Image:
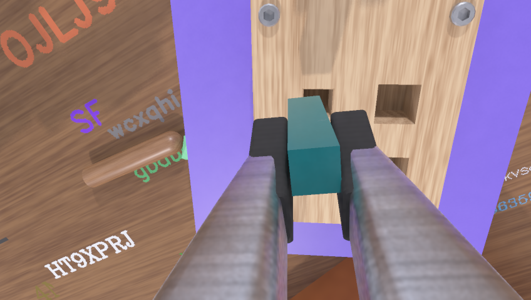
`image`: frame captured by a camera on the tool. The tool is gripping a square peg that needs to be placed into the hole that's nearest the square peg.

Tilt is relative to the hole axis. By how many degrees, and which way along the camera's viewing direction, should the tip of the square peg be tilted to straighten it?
3° toward the camera
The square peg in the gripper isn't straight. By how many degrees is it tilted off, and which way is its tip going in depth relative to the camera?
3°, tip away from the camera
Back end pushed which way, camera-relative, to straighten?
Away from the camera.
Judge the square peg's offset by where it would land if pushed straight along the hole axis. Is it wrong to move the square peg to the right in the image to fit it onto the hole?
No
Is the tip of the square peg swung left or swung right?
It's swung left.
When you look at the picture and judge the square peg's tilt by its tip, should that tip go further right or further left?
The tip should go further right.
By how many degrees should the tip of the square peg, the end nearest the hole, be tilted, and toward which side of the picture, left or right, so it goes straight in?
2° to the right
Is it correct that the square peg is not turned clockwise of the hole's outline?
Yes
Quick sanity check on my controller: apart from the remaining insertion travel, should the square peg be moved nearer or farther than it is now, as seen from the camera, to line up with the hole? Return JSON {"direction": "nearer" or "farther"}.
{"direction": "farther"}
